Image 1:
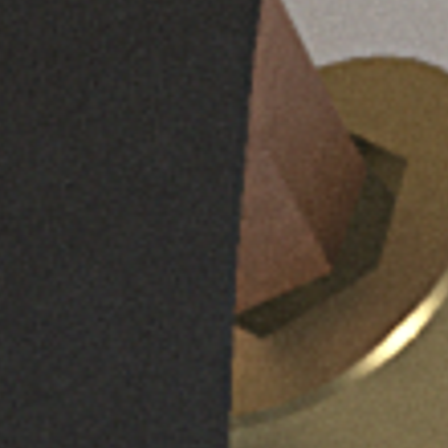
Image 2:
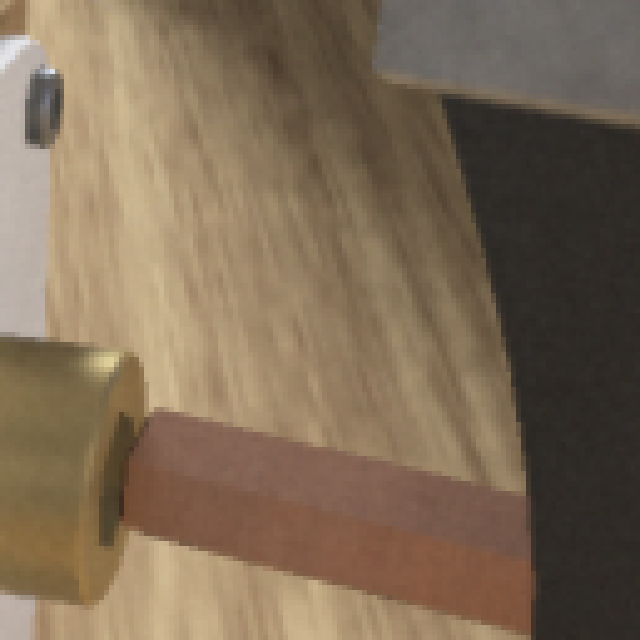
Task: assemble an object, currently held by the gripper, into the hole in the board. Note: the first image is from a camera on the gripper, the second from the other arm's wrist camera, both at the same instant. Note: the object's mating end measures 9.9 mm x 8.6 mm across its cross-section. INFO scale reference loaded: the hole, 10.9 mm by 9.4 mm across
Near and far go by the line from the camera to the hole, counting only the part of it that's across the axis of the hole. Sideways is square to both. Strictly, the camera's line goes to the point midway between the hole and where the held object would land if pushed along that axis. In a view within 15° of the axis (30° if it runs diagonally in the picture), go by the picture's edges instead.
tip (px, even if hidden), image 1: [257, 225]
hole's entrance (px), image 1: [296, 227]
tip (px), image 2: [143, 470]
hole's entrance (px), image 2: [116, 481]
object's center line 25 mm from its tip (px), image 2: [473, 553]
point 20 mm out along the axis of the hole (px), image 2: [391, 519]
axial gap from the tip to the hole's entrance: 1.8 mm
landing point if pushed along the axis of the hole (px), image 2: [119, 467]
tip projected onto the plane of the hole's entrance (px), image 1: [278, 245]

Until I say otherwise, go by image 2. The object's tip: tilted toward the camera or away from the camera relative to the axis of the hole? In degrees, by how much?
away, 11 degrees

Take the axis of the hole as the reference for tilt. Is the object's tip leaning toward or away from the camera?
It's leaning away from the camera.

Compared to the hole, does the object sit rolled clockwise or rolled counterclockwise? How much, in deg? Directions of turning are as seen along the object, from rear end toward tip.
clockwise, 2 degrees

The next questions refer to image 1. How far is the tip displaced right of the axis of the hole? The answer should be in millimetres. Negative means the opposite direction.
-1.0
